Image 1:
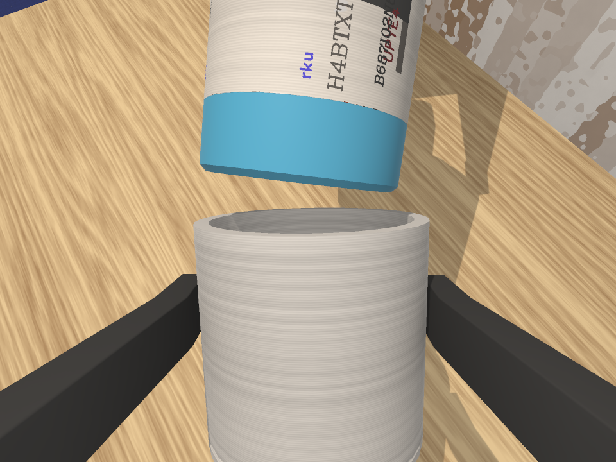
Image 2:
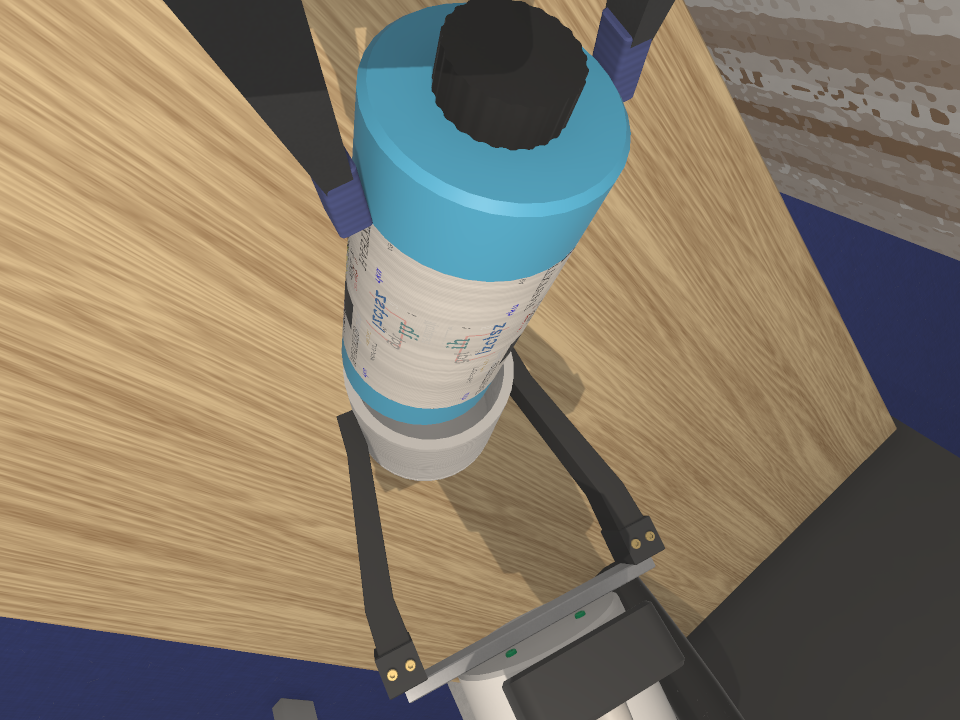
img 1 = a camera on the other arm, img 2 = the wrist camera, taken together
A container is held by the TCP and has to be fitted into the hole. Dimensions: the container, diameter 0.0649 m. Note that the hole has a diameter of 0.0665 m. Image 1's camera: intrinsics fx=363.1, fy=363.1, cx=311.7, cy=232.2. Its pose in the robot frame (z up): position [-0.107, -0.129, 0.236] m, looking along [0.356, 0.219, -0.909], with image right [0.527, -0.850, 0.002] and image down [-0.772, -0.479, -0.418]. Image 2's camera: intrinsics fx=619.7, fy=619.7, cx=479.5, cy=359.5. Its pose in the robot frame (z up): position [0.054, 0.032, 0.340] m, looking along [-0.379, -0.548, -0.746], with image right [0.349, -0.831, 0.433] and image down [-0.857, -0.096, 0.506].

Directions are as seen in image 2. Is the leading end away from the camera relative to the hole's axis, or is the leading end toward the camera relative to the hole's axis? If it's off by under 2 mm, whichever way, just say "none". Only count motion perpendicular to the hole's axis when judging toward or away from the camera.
none
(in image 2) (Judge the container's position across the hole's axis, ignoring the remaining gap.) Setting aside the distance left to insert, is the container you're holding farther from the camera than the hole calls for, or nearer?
Farther
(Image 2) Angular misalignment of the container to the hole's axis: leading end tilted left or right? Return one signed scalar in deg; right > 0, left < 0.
-7
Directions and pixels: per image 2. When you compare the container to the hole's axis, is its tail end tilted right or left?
Right
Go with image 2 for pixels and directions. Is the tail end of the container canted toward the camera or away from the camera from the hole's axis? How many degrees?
Away, 4°
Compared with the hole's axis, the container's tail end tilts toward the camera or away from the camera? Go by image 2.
Away
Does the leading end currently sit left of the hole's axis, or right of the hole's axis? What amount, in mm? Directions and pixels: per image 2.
Left, 4.7 mm
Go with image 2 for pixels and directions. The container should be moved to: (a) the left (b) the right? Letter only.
b
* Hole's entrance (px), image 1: (311, 217)
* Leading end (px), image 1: (299, 181)
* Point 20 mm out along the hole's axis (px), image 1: (310, 156)
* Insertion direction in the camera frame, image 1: [0.02, 0.99, 0.16]
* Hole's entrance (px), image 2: (429, 366)
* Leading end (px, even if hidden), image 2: (419, 353)
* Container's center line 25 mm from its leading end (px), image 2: (428, 326)
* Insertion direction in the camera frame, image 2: [-0.11, 0.36, 0.93]
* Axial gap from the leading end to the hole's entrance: 12.0 mm
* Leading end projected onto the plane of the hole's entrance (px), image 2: (419, 363)
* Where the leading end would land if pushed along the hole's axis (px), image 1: (300, 216)
